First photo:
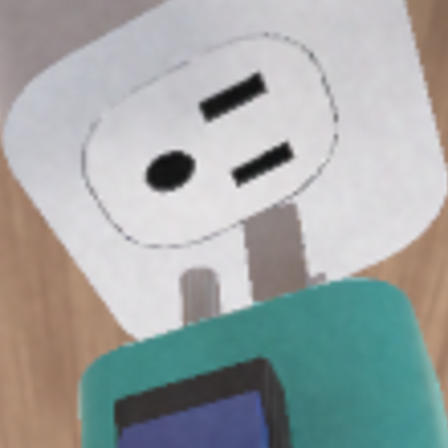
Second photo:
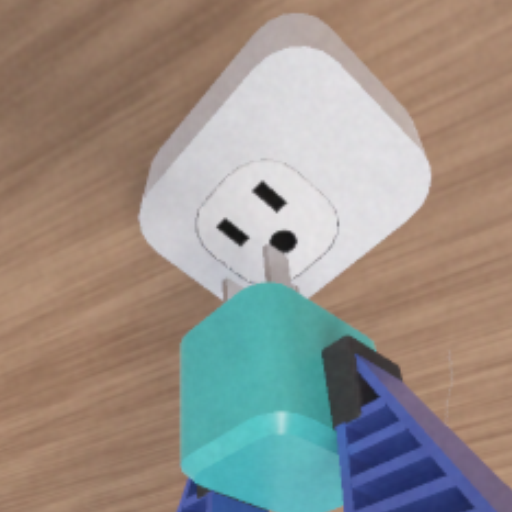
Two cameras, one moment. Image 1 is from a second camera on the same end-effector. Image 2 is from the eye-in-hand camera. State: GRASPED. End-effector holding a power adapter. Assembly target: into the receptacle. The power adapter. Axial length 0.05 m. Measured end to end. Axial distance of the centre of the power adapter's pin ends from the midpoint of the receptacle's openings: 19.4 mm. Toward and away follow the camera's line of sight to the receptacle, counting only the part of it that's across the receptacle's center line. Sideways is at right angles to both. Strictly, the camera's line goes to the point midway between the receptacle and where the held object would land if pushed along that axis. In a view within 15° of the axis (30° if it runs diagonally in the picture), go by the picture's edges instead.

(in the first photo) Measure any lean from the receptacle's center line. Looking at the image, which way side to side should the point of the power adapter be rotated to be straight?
Left
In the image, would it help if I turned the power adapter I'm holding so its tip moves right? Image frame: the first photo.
No
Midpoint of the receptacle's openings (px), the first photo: (211, 151)
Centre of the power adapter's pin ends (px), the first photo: (244, 261)
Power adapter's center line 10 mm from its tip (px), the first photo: (252, 324)
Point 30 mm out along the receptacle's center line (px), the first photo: (280, 322)
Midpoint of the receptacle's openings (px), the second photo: (266, 228)
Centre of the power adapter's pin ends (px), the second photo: (270, 278)
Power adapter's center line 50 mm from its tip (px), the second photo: (292, 480)
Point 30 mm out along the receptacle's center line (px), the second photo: (266, 305)
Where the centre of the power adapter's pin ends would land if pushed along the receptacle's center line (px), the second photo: (269, 231)
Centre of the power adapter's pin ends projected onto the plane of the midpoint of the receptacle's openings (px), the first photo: (202, 155)
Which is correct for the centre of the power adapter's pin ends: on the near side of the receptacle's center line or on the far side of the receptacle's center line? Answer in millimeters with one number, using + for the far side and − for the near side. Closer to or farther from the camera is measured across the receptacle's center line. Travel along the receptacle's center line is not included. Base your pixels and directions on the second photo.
1
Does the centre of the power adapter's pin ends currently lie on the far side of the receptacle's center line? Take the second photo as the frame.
Yes
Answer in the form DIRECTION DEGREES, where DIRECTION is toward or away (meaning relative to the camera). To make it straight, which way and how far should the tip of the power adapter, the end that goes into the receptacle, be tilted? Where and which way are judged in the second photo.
away 10
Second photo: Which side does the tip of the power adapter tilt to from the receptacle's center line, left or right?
Left
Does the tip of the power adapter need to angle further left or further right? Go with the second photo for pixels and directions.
Further right
